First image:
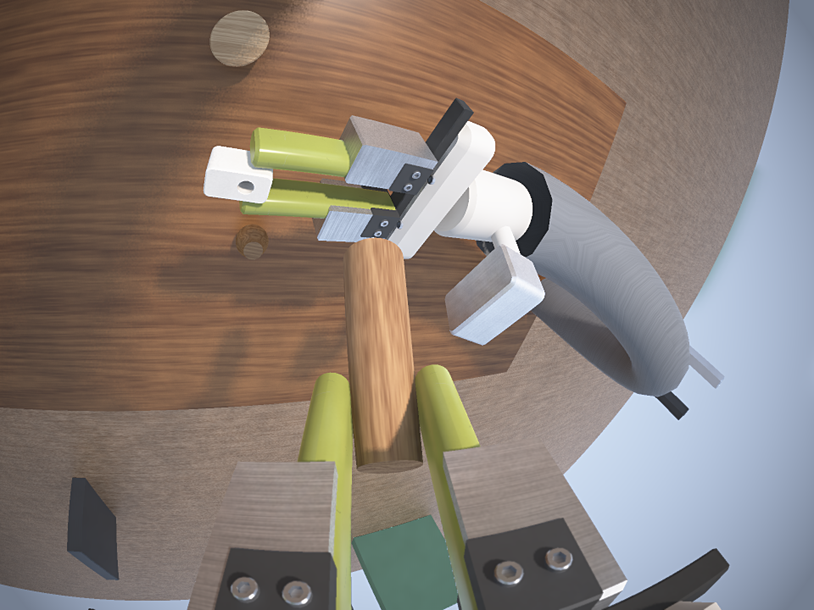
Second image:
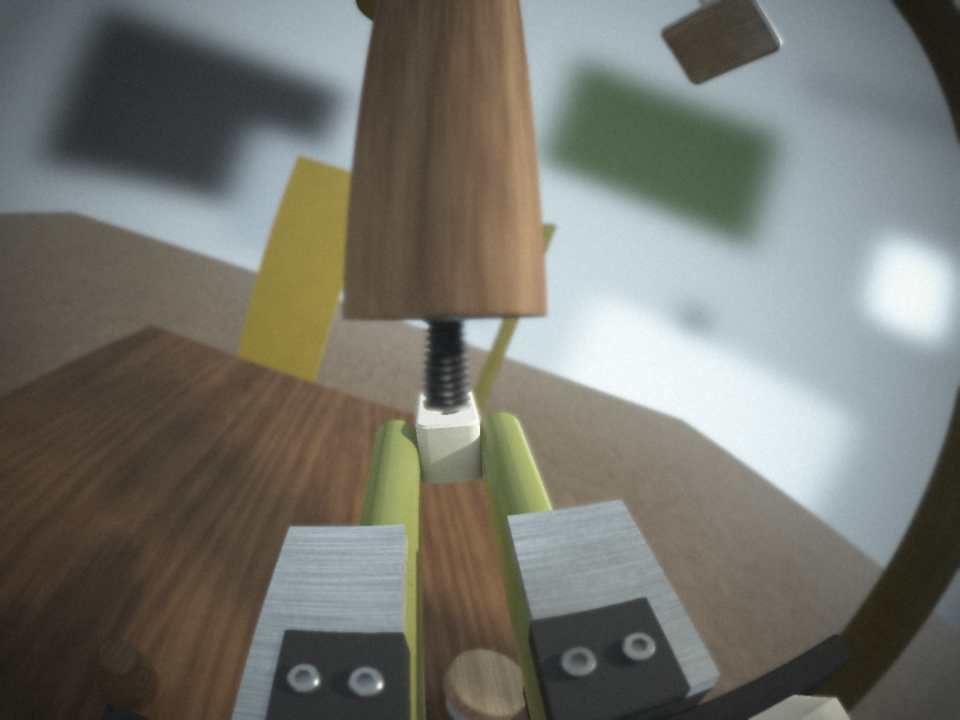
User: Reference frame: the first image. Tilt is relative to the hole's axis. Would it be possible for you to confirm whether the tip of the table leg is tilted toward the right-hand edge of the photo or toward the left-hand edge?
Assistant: It is tilted toward the right-hand edge.
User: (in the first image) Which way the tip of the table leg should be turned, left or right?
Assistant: It should be turned to the left.
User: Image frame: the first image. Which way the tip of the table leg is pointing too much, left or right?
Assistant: It points too much to the right.
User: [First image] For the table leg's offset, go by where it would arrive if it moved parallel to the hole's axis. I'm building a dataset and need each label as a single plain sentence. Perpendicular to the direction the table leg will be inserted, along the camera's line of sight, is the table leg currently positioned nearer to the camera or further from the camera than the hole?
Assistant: It is positioned further from the camera.
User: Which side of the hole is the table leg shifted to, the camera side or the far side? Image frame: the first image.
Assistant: The far side, 19 mm.
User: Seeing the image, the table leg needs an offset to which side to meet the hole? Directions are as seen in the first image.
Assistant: The left
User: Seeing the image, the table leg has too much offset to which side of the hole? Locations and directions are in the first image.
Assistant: The right
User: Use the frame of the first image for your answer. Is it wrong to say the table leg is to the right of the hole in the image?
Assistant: No
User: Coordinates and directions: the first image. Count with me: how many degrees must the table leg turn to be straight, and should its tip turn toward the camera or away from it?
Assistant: 6 degrees, toward the camera.
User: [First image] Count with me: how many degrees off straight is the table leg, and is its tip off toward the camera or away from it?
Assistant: 6 degrees, away from the camera.
